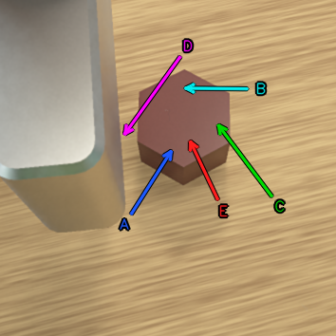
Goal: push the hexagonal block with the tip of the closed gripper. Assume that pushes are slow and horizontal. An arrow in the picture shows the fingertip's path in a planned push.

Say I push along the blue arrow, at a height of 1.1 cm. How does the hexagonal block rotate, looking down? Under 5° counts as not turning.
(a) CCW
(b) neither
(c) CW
b
